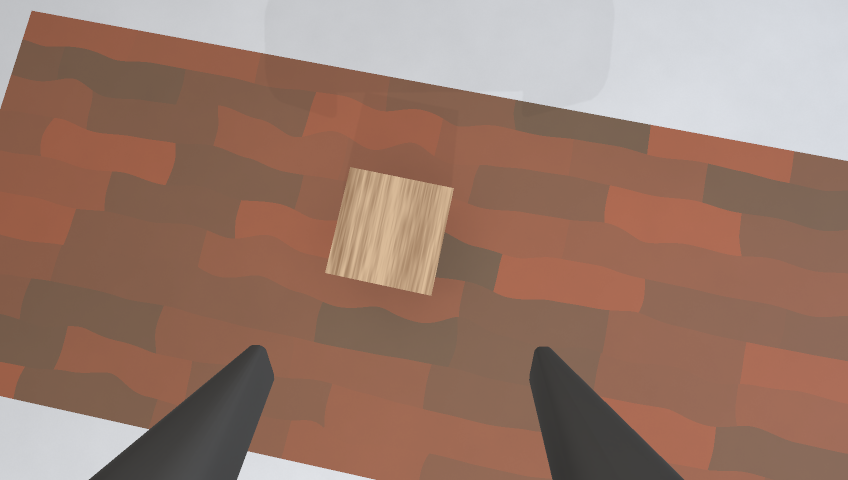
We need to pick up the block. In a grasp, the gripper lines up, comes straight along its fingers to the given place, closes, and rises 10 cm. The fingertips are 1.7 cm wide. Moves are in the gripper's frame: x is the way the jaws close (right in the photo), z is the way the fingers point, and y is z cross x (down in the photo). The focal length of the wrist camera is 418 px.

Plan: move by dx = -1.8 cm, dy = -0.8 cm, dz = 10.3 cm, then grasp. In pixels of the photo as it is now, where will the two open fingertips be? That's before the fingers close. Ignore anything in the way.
(295, 192) and (458, 192)

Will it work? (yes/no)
yes

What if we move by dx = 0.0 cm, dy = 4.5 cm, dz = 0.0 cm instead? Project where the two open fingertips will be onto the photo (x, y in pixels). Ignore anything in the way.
(295, 441) and (515, 443)

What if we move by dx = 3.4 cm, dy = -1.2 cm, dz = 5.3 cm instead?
(388, 240) and (594, 240)

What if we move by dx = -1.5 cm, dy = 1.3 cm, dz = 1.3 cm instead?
(248, 355) and (478, 357)

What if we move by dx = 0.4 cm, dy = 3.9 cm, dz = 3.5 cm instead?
(323, 358) and (513, 359)
